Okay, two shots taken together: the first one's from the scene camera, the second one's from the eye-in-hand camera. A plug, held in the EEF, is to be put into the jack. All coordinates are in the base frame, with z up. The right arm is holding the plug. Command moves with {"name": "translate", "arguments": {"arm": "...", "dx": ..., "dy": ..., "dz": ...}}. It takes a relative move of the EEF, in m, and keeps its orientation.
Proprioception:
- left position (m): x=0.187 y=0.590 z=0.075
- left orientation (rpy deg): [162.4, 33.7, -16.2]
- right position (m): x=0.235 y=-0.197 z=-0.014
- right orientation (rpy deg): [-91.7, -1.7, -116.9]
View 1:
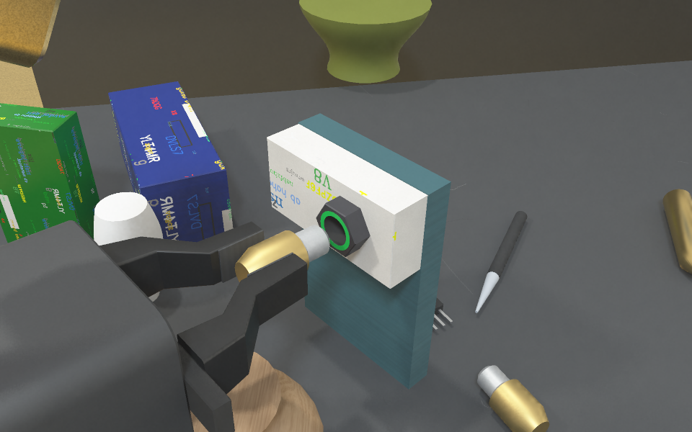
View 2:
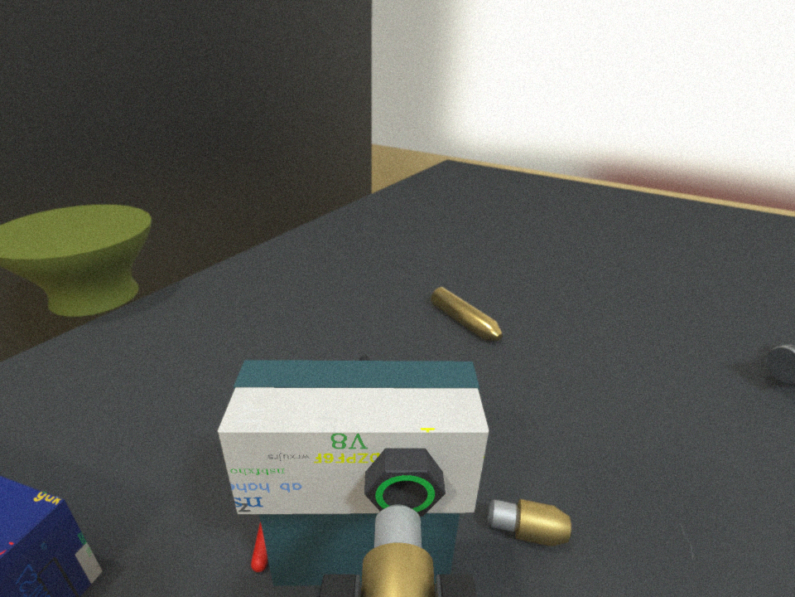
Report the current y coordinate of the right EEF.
-0.197 m
